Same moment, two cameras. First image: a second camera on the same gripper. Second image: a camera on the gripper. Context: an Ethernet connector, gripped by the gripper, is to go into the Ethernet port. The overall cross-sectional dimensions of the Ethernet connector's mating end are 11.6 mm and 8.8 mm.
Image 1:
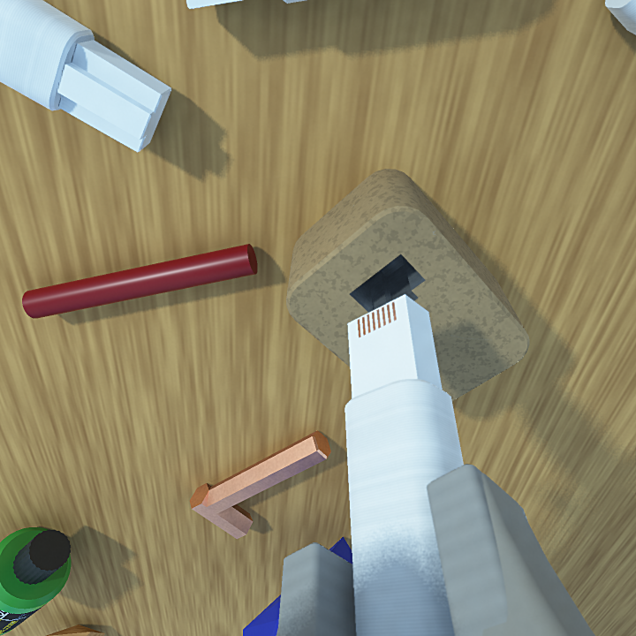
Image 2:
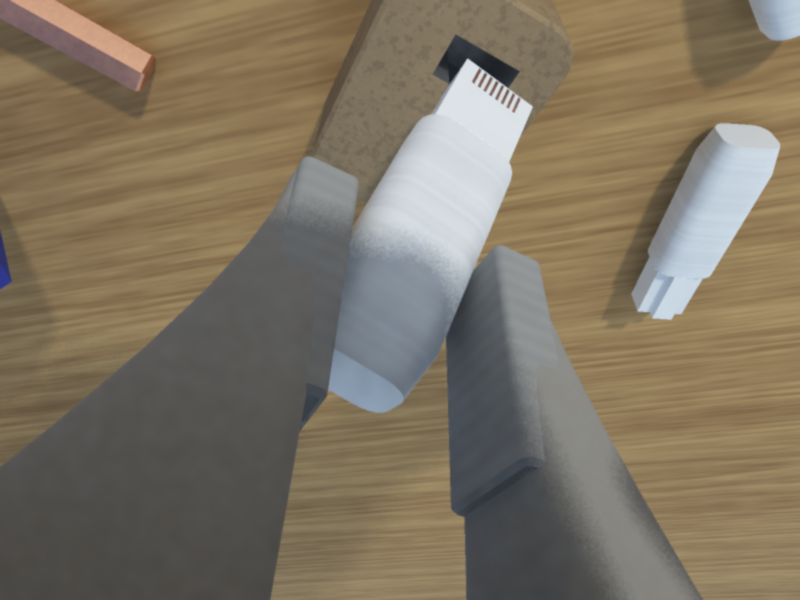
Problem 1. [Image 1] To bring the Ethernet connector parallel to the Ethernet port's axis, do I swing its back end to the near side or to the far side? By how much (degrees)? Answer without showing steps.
Near side, 22°

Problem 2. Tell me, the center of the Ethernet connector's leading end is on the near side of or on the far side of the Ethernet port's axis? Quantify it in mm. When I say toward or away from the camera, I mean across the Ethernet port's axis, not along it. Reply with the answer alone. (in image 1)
Near side, 1.7 mm

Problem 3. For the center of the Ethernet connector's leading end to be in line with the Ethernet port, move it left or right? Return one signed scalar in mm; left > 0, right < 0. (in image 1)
-0.8

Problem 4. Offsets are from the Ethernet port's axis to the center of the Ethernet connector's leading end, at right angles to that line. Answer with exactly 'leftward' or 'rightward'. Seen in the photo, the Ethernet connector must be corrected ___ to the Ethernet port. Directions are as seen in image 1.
rightward

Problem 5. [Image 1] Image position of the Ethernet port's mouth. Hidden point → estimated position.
(386, 287)

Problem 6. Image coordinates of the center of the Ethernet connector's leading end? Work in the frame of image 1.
(387, 316)

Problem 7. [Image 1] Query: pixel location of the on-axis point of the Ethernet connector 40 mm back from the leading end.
(419, 595)

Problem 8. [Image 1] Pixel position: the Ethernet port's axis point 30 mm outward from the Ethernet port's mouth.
(408, 399)

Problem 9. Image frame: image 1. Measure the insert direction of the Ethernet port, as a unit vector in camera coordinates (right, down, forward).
[0.02, -0.56, 0.83]

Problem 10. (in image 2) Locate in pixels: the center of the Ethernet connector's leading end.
(488, 97)

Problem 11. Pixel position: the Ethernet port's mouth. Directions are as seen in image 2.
(475, 73)

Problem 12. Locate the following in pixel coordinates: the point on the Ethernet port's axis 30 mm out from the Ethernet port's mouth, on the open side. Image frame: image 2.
(489, 174)

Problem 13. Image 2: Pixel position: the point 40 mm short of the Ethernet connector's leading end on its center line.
(384, 303)

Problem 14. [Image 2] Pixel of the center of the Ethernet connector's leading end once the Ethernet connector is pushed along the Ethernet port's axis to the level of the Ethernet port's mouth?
(483, 63)

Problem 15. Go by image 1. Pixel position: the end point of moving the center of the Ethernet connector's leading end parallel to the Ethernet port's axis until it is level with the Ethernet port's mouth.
(381, 280)

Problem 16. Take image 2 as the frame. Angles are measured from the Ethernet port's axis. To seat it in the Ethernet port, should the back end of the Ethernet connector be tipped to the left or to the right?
right

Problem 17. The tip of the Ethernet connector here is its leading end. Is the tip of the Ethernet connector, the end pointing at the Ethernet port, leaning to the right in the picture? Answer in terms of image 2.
Yes
